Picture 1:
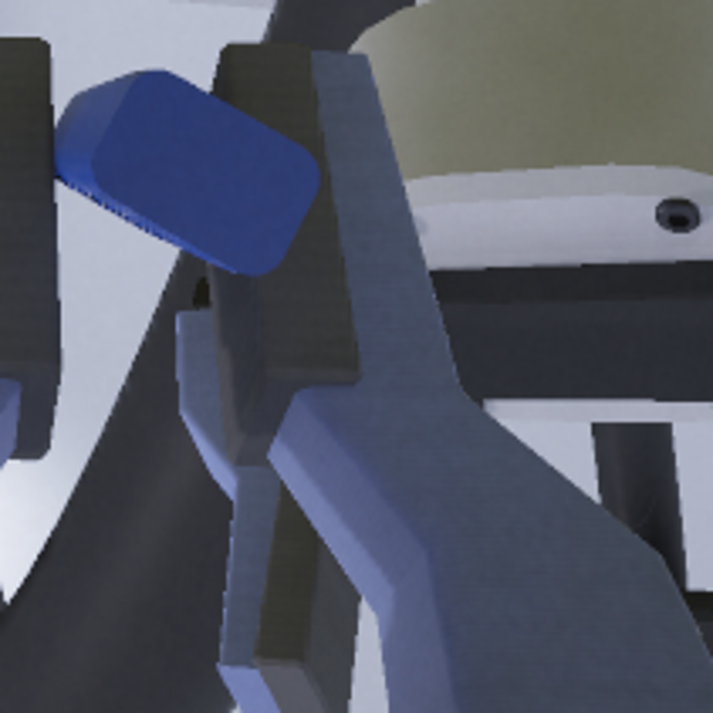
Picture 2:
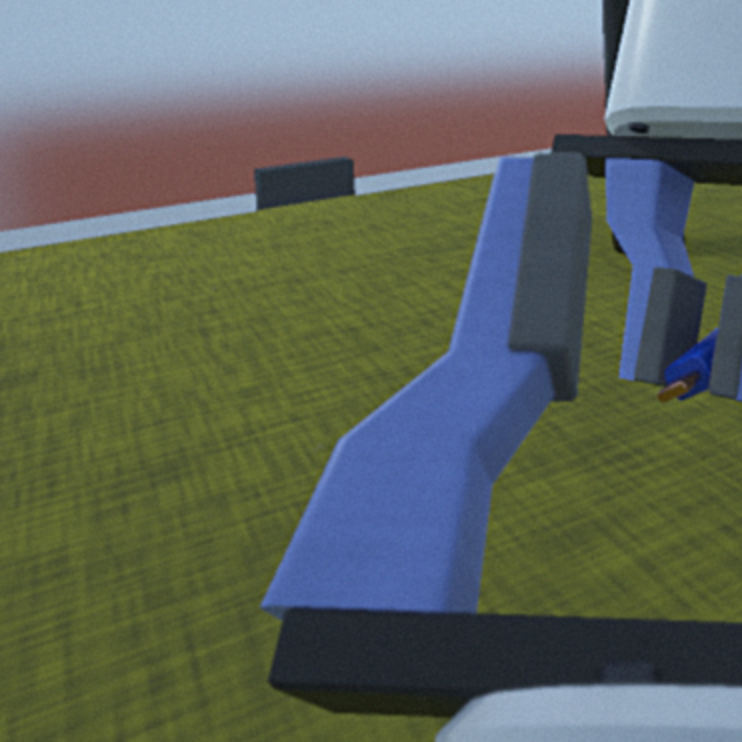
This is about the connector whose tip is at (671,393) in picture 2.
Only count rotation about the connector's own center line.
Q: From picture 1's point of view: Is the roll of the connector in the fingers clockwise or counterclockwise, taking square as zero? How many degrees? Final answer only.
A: clockwise, 29.0°

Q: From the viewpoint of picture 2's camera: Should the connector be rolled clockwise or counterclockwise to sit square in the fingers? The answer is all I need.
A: clockwise

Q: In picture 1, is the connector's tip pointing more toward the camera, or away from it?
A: away
